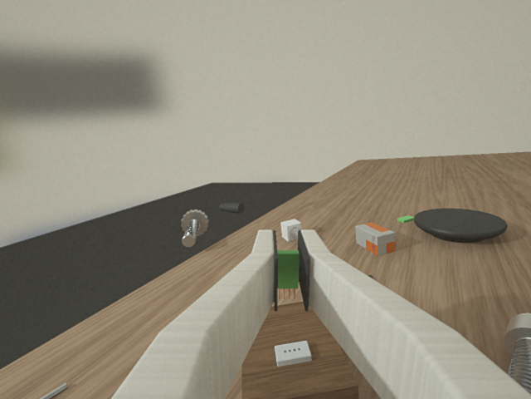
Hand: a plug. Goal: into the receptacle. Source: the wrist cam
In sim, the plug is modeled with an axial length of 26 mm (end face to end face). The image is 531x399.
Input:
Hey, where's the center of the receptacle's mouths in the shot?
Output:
(292, 350)

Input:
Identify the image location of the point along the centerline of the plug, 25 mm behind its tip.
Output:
(287, 252)

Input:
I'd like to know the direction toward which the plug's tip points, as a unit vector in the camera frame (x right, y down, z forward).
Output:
[0.00, 0.97, 0.22]

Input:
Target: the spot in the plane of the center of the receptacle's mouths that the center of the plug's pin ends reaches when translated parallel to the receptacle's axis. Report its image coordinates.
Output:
(292, 349)

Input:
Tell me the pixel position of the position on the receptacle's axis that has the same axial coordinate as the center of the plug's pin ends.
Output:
(286, 299)

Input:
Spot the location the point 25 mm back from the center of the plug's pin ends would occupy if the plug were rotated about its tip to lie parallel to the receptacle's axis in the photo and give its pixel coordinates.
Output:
(281, 253)

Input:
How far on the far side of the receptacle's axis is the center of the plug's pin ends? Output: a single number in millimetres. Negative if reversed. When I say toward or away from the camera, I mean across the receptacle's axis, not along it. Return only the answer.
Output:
0.2

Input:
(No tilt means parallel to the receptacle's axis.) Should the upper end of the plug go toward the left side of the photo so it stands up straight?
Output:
Yes

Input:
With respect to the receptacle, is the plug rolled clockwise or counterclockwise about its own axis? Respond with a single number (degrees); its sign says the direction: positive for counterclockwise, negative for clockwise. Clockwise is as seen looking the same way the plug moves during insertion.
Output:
-5.0

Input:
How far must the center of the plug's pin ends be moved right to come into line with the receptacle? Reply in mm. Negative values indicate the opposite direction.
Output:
0.0

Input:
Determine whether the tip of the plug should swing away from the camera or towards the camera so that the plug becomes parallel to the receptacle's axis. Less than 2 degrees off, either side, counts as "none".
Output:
none
